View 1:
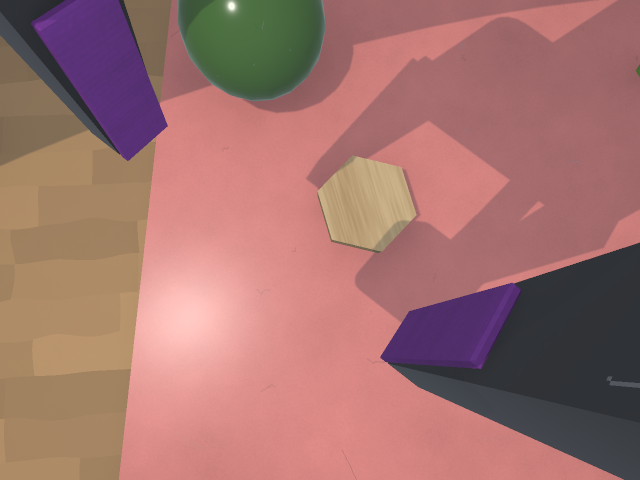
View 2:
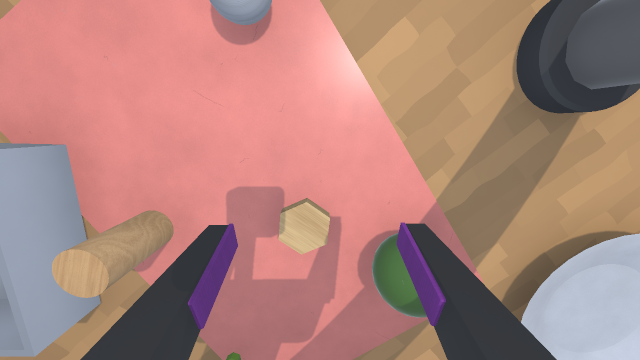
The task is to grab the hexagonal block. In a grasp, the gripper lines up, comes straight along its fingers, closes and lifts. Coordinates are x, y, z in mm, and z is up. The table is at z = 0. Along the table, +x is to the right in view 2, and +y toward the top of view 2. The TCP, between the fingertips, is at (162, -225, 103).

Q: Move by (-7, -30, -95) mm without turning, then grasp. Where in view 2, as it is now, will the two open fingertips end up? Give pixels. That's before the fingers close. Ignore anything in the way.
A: (268, 216) and (348, 216)

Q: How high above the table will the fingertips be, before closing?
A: 9 mm

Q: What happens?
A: It's held firmly, and lifts cleanly.

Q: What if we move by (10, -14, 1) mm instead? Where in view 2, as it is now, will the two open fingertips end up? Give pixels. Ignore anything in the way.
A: (261, 265) and (418, 263)

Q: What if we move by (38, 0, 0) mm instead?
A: (326, 233) and (486, 232)
